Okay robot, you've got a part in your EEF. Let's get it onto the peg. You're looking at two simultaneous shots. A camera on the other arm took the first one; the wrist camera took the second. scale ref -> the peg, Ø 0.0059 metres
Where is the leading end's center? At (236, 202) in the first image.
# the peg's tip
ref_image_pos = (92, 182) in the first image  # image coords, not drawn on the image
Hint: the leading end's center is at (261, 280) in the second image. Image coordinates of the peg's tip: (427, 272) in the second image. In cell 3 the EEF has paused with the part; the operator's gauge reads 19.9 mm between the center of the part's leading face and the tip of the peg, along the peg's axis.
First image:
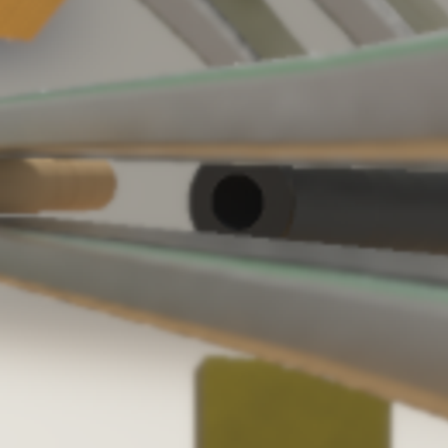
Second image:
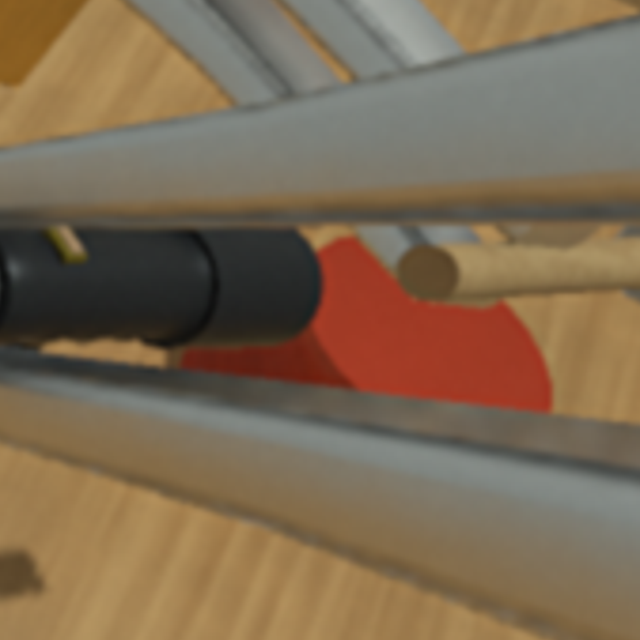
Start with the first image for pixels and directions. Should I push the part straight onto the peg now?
No. Tilt the part's tail end 4° toward the top of the picture and 4° to the far side, pivoting on its leading end. Move the part 2 mm toward the top of the picture and 2 mm to the far side. Then slide it straight on.
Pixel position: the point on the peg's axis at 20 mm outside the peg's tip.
(221, 180)
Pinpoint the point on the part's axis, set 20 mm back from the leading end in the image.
(363, 208)
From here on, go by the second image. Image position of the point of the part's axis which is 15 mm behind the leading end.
(137, 281)
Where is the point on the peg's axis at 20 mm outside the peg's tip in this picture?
(291, 278)
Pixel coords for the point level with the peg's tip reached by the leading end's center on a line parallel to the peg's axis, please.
(395, 274)
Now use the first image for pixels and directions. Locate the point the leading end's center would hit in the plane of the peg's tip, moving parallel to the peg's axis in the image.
(107, 206)
